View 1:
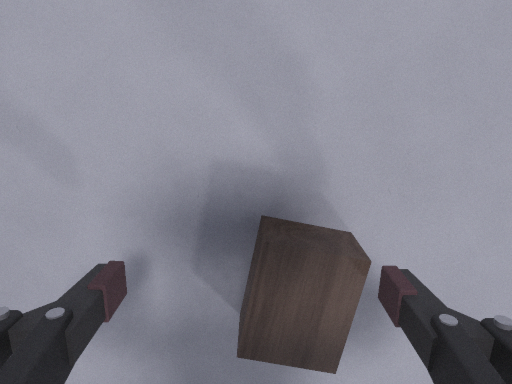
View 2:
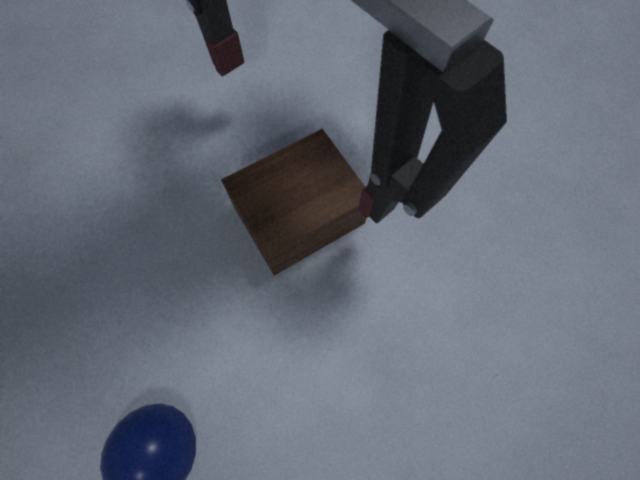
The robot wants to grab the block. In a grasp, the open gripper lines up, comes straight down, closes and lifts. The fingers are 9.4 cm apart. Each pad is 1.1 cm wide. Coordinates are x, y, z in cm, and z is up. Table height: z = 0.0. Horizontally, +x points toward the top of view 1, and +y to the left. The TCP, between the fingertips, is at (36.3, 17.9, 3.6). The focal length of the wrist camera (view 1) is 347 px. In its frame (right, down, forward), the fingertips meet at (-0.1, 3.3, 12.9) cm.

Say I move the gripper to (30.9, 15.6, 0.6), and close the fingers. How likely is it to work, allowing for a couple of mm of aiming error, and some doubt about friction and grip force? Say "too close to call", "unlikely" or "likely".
unlikely
